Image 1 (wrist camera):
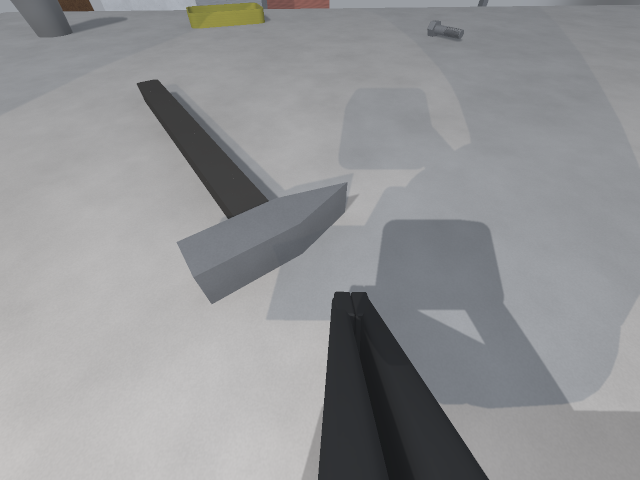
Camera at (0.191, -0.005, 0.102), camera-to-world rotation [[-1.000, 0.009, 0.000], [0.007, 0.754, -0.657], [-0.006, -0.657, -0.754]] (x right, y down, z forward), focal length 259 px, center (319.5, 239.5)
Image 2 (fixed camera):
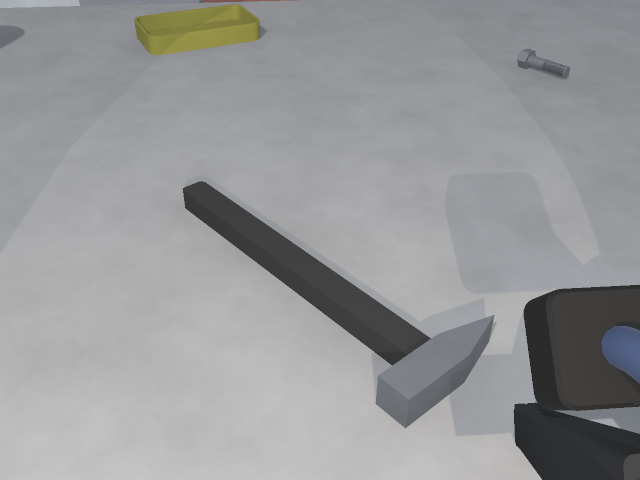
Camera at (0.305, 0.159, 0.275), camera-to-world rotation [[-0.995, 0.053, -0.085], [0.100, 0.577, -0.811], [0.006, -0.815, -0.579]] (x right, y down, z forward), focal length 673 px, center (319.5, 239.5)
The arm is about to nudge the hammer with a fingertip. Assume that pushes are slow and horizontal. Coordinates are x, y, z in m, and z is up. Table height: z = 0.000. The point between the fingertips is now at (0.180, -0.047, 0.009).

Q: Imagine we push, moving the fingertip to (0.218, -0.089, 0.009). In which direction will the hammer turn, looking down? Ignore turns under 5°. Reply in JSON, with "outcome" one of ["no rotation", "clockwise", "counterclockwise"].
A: {"outcome": "no rotation"}

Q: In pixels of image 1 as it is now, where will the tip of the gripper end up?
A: (265, 235)

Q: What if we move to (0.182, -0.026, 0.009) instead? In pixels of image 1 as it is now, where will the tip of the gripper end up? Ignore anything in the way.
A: (349, 378)

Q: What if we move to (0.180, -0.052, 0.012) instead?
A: (349, 301)
